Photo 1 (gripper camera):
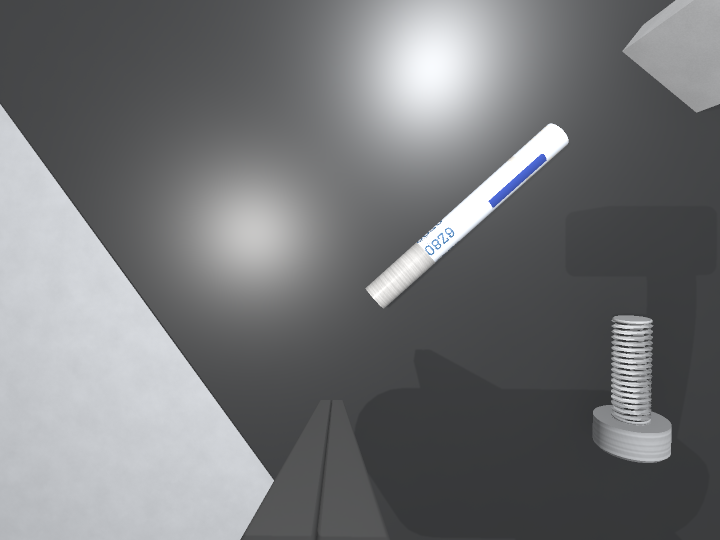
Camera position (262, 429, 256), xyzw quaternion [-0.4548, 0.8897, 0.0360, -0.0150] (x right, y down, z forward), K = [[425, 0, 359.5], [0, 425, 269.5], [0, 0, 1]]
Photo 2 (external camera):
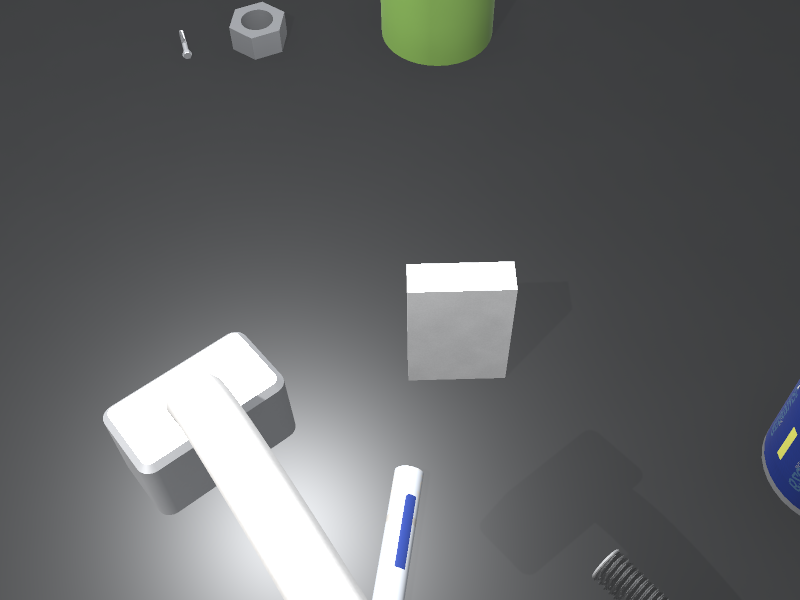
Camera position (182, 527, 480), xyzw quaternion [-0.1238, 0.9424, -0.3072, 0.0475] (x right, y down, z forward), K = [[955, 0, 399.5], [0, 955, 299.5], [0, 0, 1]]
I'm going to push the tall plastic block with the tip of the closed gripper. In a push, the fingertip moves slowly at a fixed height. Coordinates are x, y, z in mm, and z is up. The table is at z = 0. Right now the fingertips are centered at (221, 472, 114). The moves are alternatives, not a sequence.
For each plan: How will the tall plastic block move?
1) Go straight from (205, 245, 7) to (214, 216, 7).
It slides, and turns counterclockwise by about 25° (seen from above).
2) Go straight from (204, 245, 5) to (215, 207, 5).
It slides, and turns counterclockwise by about 35° (seen from above).
